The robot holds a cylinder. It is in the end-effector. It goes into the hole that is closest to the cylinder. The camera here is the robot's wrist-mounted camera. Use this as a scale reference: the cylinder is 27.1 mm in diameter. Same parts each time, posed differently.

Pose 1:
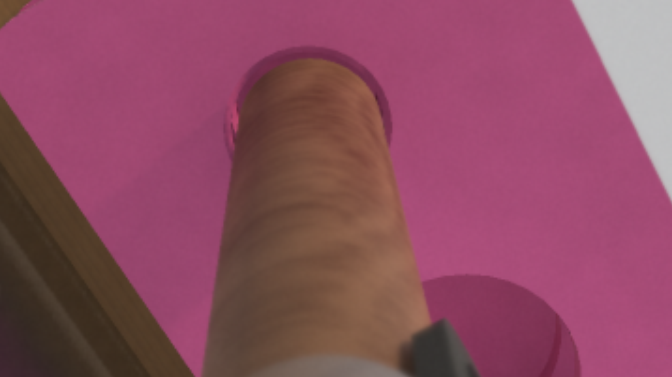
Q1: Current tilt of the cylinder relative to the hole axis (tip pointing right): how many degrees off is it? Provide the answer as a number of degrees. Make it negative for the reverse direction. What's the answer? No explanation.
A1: 0
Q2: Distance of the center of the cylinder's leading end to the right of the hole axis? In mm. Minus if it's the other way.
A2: 0.4
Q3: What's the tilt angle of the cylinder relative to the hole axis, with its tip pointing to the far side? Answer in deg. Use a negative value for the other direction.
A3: 0
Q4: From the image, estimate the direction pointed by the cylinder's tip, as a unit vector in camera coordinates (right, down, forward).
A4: [-0.02, -0.37, 0.93]

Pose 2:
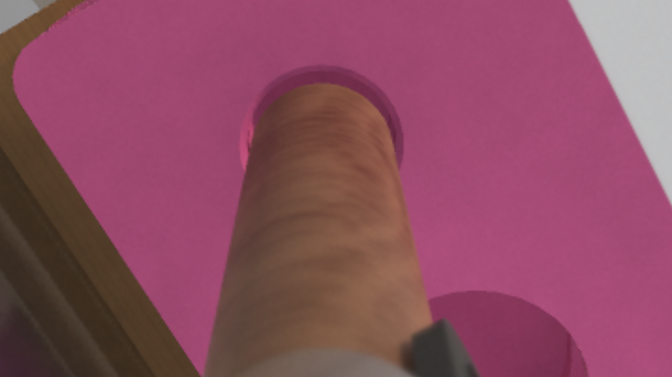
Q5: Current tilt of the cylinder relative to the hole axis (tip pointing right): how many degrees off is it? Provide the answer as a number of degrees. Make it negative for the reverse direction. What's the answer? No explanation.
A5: 0
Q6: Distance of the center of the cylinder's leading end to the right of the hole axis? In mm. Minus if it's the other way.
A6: 0.0
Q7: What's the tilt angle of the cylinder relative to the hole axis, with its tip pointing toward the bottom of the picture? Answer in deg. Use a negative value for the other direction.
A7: 0
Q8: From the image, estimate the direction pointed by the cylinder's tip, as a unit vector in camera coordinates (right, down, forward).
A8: [0.00, -0.33, 0.94]

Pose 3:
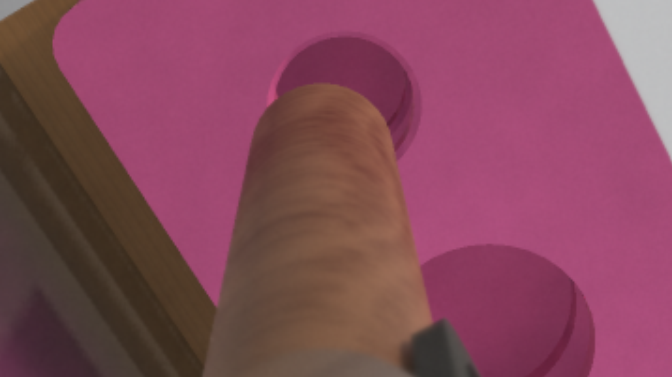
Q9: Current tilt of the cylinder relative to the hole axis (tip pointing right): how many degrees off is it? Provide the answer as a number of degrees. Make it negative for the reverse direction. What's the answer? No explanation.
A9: 1
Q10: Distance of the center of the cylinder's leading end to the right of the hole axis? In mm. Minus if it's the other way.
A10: -5.0
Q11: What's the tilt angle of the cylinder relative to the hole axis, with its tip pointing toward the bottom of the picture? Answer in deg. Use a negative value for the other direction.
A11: 1
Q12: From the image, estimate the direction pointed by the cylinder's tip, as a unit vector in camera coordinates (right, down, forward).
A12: [0.00, -0.33, 0.94]

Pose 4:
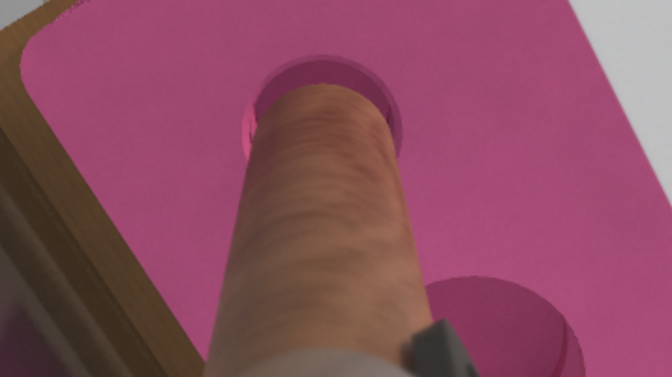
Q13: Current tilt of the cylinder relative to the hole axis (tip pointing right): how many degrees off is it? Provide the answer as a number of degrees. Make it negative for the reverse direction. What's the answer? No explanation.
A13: 0
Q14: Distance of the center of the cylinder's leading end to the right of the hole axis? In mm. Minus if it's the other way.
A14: 0.1
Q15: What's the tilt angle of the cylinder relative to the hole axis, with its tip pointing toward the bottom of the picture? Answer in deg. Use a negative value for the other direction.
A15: 0
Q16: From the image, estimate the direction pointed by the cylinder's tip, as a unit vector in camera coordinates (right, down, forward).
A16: [0.00, -0.33, 0.94]
